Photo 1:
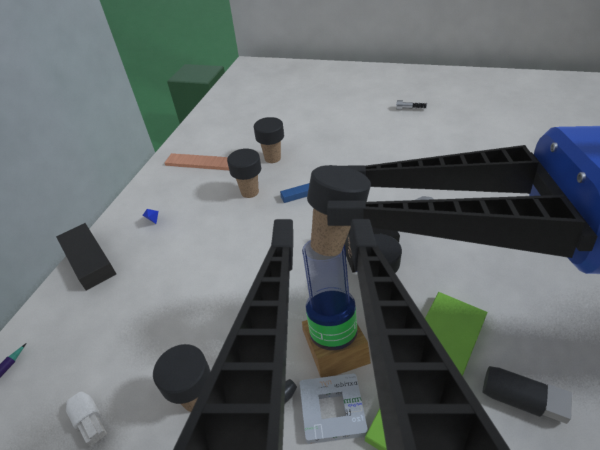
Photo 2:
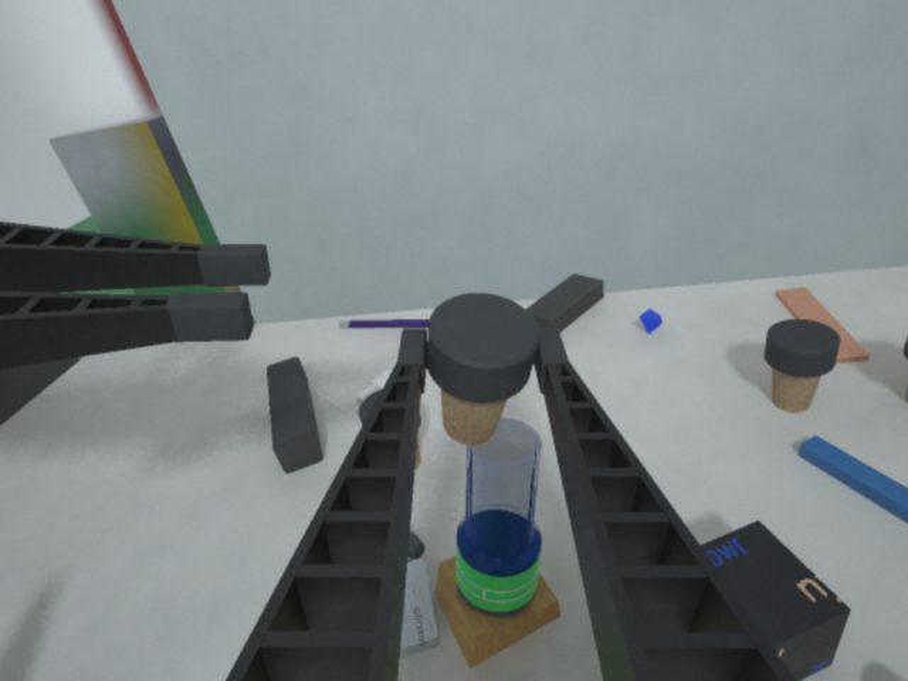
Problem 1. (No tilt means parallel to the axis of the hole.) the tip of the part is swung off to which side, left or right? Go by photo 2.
left
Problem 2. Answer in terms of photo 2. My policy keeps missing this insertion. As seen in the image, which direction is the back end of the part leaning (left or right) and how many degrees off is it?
Right, 6 degrees
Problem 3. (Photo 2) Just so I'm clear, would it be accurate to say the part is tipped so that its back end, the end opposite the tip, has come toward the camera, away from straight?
Yes
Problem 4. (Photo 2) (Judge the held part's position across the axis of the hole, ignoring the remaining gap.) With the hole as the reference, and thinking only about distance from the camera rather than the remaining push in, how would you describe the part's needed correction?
Further from the camera
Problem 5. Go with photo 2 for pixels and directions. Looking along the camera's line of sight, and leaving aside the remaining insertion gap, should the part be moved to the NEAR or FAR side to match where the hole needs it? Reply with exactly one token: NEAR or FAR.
FAR
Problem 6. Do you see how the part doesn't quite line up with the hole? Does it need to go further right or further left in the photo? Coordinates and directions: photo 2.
It needs to go further right.
